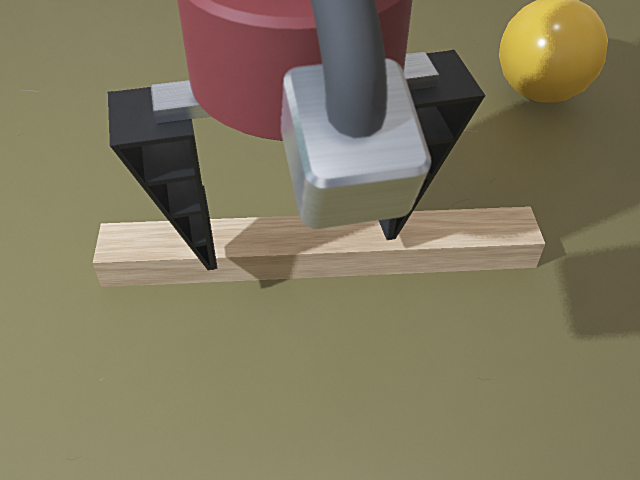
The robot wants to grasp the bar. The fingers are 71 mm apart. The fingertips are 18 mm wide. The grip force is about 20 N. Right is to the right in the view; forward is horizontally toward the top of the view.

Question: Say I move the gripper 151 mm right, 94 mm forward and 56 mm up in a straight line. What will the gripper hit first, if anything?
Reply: Nothing
